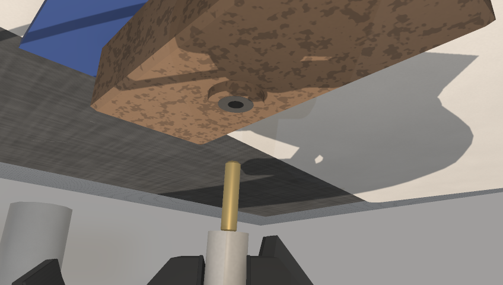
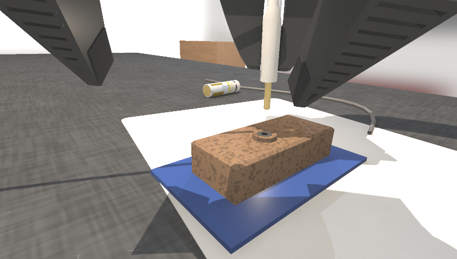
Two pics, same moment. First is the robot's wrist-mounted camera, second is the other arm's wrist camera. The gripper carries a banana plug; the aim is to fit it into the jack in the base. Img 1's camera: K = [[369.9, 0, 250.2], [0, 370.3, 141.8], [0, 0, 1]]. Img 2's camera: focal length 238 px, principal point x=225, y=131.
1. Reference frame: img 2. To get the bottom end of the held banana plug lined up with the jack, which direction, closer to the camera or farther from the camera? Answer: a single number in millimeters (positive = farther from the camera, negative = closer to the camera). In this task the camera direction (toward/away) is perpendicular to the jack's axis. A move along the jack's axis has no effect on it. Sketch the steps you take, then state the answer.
Img 2: tip at x=266, y=109, jack at x=264, y=133
Img 1: tip at x=233, y=162, jack at x=235, y=104
Let g be the gap along the axis, d the offset away from img 2's camera, and s the offset to the right in img 2
s ≈ 0.0 mm
In img 2 it looks 15.9 mm out along the axis: 0.93 g + 0.36 d = 15.9
In img 1 it looks 15.0 mm out along the axis: 0.89 g - 0.46 d = 15.0
Solving: g = 17.0 mm, d = 0.3 mm
Answer: -0.3
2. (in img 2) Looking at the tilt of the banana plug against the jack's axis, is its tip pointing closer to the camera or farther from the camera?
farther
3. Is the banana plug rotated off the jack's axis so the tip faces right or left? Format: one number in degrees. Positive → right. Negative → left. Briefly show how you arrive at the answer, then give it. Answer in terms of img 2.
Tip at x=266, y=109
50 mm back along its center line: x=272, y=22
If it were straight, that would be at x=274, y=22
The difference has a component of 2.0 px left
At about 1.83 px/mm, that's 2.0 / 1.83 = 1.1 mm
Its back end leans asin(1.1 / 50) = 1° that way, so its tip points right
Answer: 1
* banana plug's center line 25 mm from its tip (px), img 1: x=226, y=262
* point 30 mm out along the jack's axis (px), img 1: x=231, y=211
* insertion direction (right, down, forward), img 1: [0.03, -0.93, 0.37]
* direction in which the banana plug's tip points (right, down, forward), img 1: [0.05, -0.95, 0.30]
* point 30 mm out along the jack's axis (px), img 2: x=268, y=88
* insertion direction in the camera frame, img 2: [-0.02, 0.93, 0.36]
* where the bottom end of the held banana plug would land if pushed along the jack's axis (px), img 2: x=264, y=133
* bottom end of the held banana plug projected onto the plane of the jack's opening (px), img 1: x=235, y=104
